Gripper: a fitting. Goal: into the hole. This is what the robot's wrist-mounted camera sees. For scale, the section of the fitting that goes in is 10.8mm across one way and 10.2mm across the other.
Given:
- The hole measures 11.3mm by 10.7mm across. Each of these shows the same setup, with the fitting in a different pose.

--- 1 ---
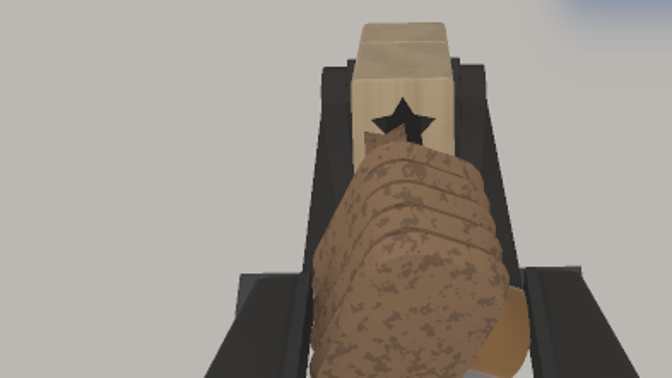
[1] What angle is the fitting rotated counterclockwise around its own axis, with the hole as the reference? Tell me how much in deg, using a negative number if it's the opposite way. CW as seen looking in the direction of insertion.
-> -25
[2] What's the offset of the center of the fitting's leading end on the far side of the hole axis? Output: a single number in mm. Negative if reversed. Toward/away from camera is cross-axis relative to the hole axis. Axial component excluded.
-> 0.9
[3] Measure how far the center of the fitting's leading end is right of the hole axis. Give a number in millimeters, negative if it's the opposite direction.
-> -2.2
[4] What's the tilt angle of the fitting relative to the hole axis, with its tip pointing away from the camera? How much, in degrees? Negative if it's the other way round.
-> -10
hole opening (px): (403, 129)

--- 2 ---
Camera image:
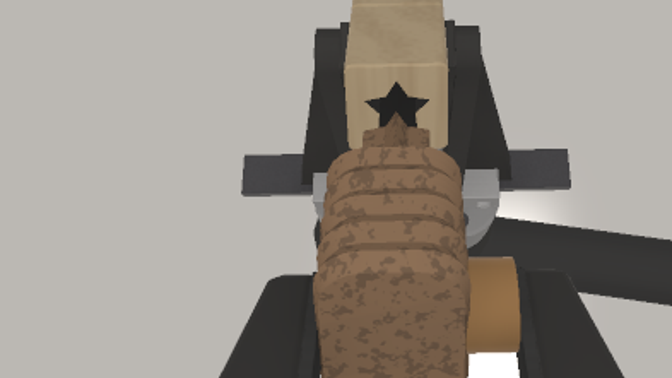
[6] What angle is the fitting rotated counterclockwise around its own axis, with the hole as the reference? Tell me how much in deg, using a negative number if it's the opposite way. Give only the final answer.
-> 0
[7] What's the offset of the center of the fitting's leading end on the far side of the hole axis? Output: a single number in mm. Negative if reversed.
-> 0.0
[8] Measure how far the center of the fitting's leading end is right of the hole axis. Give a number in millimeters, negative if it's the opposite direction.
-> 0.0
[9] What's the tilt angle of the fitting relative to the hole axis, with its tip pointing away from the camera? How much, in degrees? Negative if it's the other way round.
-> 0
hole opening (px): (397, 109)

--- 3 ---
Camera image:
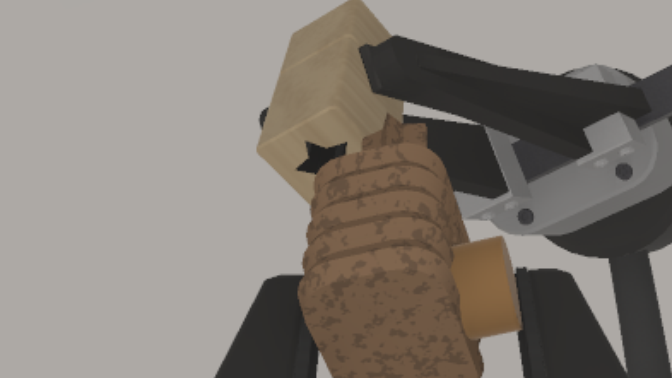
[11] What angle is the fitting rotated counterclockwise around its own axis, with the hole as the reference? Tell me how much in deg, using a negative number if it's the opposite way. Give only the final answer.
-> -19
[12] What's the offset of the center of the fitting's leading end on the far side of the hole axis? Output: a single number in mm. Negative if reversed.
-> -7.9
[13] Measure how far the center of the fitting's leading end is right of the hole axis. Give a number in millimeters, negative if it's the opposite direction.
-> 10.9
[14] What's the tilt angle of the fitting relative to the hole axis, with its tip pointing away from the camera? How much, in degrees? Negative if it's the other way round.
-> 3
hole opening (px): (327, 163)
